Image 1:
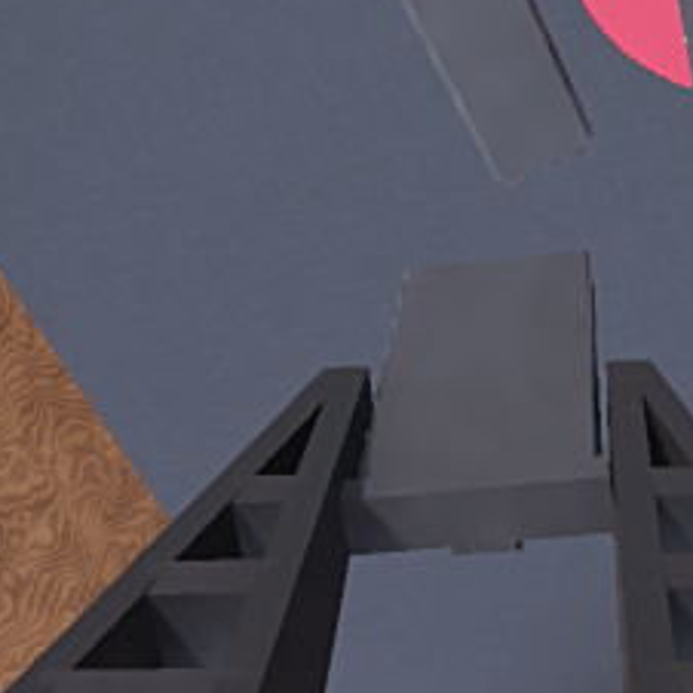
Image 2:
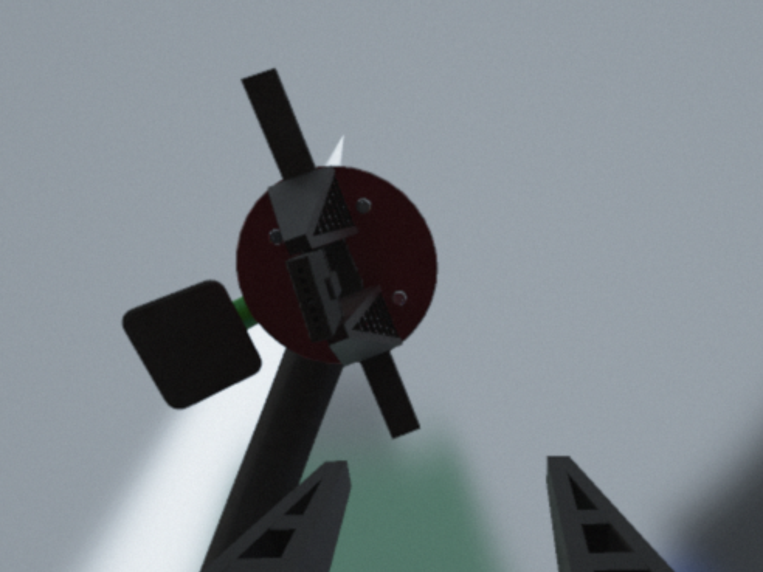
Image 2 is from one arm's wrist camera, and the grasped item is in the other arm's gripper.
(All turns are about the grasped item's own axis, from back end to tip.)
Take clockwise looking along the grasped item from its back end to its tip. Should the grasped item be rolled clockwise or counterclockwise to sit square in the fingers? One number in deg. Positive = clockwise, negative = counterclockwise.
+6
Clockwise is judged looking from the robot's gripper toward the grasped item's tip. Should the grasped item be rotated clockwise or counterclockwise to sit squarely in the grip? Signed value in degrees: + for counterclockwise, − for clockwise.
-6
